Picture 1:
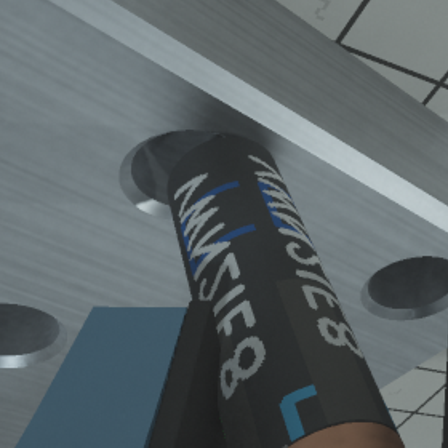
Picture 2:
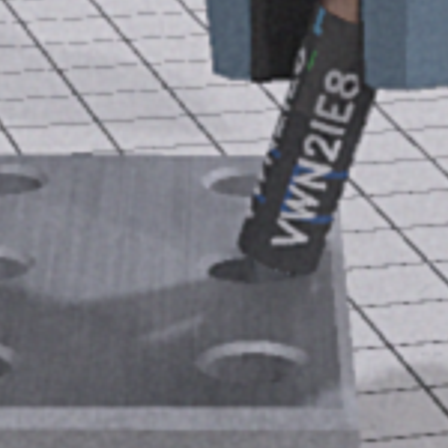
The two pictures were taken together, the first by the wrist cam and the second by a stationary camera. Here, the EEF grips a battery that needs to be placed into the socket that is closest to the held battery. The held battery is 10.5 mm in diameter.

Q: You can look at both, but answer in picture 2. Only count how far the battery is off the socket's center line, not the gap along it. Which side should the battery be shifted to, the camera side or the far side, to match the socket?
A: The far side, 1.6 mm.
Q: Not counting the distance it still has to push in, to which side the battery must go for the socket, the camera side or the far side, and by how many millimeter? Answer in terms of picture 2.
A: To the far side, 1.6 mm.
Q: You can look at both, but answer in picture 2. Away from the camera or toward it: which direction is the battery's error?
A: Toward the camera.
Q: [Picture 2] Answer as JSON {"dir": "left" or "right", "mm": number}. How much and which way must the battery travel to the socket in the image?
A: {"dir": "left", "mm": 2.9}
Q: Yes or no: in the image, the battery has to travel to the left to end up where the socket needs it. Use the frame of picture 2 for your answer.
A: Yes
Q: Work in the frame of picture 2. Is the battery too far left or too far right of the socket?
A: right
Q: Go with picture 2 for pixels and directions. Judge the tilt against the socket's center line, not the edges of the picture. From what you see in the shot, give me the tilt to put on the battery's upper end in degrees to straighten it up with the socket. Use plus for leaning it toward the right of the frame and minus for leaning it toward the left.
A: -17°
